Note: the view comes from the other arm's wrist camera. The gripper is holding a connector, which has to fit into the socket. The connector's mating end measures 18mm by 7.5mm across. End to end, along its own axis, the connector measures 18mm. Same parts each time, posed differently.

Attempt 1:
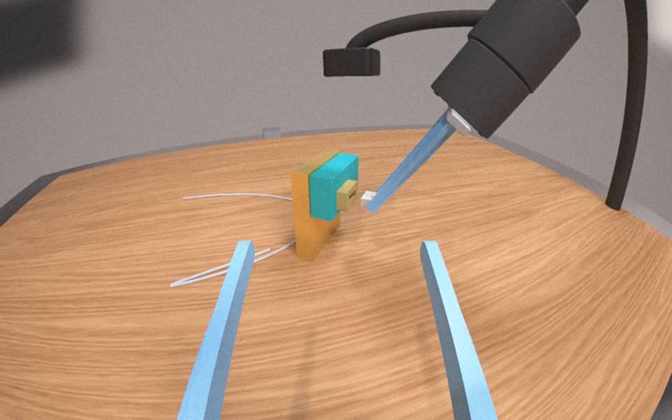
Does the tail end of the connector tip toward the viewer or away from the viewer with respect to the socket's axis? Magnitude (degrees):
0°
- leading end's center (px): (363, 198)
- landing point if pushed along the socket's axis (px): (352, 196)

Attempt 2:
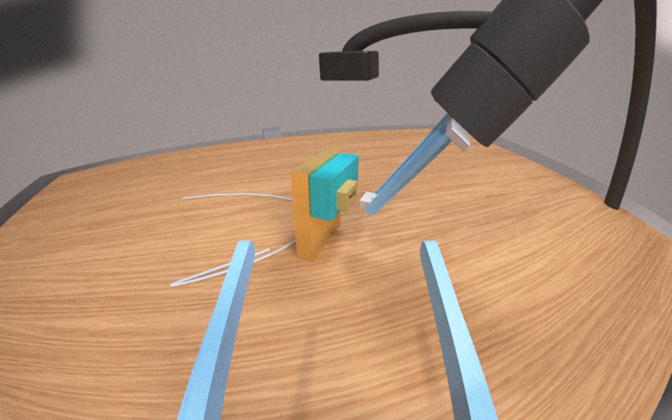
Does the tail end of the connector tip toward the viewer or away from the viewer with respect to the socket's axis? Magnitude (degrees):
toward, 1°
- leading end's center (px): (362, 199)
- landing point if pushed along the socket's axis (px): (352, 197)

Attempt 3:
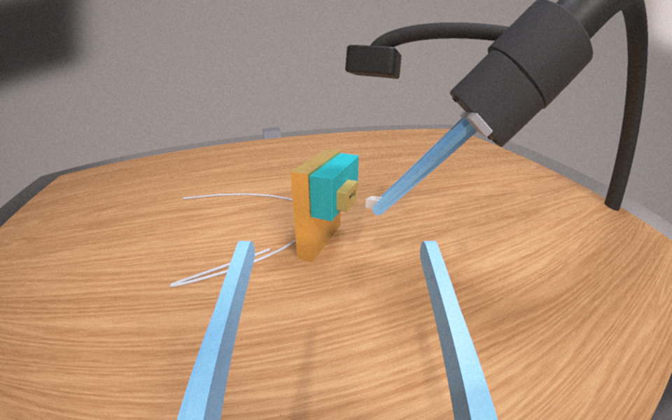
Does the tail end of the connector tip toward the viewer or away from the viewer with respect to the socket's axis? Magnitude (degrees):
toward, 2°
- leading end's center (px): (368, 201)
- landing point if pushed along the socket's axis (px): (350, 198)

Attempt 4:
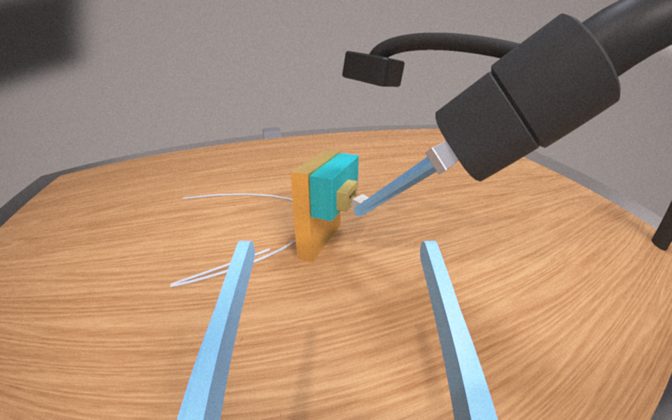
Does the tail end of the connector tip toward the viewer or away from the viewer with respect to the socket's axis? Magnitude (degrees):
toward, 10°
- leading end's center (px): (356, 199)
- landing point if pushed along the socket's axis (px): (353, 199)

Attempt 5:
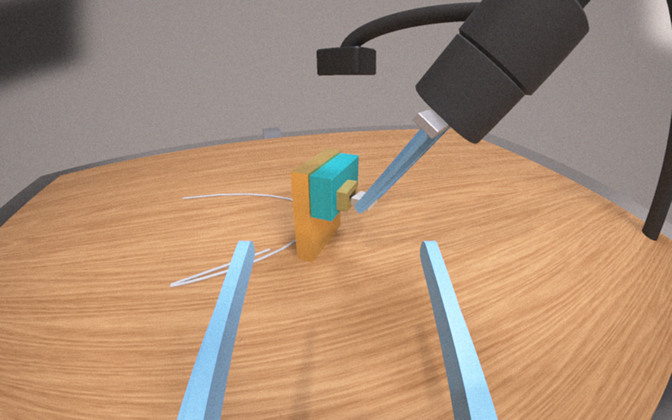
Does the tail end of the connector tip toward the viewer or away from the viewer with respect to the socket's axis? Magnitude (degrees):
toward, 10°
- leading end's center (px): (355, 197)
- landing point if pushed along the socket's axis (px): (351, 196)

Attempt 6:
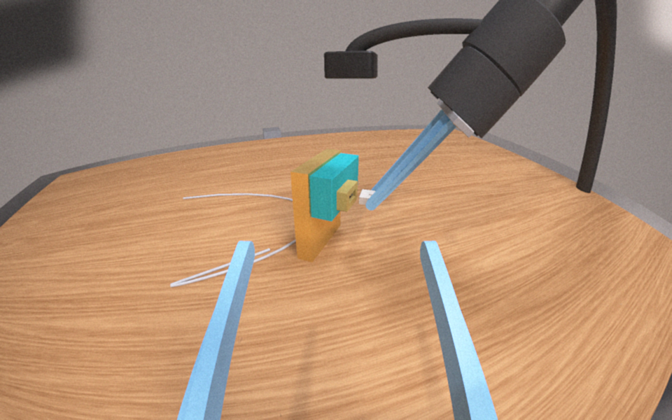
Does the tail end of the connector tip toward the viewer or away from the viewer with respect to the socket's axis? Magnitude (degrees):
away, 8°
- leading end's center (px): (360, 196)
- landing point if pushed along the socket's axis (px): (354, 195)
